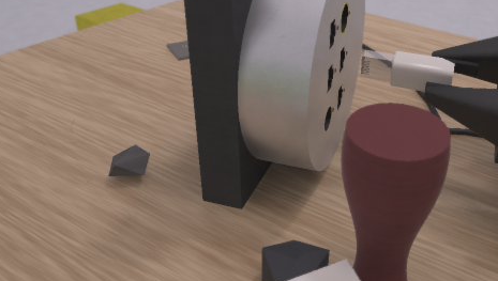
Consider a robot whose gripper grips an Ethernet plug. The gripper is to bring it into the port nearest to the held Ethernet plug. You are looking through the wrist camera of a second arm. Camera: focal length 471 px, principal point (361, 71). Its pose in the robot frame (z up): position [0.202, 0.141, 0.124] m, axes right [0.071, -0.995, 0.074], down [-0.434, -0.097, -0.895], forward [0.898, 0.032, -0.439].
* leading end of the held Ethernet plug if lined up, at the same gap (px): (363, 63)
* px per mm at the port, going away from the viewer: 0.4
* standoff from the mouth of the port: 11.0 mm
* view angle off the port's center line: 78°
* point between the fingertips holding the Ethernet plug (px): (427, 75)
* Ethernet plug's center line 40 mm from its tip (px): (445, 76)
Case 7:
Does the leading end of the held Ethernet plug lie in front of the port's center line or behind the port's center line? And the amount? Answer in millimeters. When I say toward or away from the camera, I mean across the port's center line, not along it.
Can't tell exactly from this view: somewhere between 12.0 mm in front and 1.0 mm in front. I'd look again from closer, or from another side.
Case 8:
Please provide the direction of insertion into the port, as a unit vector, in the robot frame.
[0.15, 0.99, 0.00]
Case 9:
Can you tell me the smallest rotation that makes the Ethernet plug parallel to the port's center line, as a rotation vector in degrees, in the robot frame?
[0, 0, 0]
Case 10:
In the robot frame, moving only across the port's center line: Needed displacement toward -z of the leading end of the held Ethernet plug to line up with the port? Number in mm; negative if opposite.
1.2
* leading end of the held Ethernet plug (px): (362, 63)
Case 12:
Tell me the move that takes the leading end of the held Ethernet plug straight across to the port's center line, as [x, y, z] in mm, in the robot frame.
[2.9, -0.4, -1.2]
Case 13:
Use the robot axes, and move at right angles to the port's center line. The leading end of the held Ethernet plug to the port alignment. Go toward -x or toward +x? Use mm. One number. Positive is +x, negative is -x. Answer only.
2.9
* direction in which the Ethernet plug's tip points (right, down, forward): [-0.97, -0.16, 0.16]
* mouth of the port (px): (341, 59)
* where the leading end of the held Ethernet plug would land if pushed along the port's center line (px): (340, 59)
